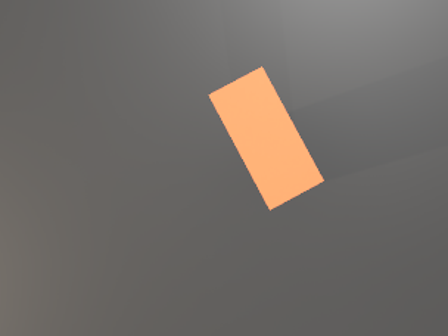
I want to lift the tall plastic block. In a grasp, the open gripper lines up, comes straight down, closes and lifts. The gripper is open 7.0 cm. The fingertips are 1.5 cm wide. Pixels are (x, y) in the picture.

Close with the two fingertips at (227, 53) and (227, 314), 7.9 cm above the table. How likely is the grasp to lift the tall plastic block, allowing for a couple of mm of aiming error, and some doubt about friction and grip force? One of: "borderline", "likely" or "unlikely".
borderline
